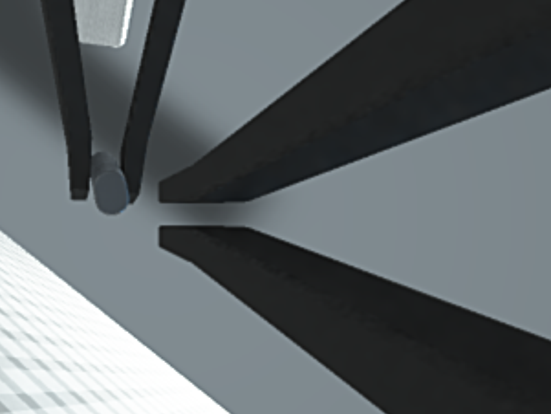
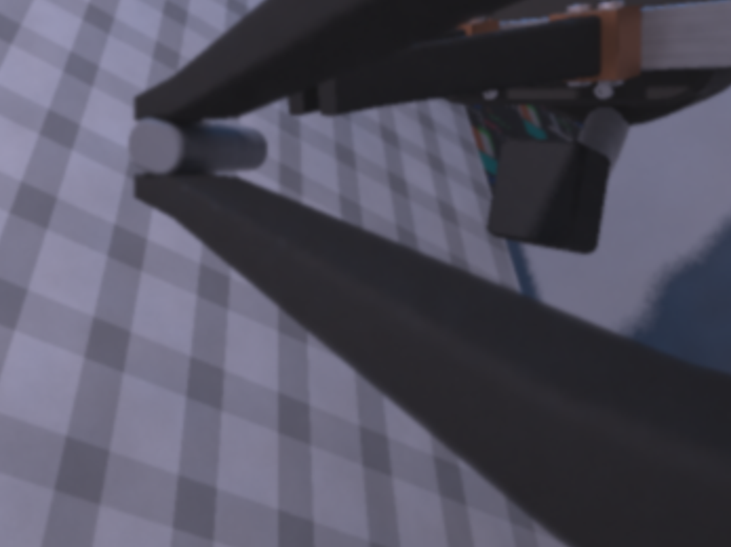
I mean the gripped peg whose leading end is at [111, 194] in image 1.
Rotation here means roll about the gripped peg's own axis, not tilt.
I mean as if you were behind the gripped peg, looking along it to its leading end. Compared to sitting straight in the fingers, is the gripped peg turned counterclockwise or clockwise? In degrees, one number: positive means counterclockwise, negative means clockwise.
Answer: -15.1

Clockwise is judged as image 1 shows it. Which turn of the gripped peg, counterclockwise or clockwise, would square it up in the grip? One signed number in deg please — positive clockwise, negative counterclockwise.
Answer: +15.1

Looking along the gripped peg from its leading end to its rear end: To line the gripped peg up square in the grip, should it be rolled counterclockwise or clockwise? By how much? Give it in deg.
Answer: 15.1° clockwise
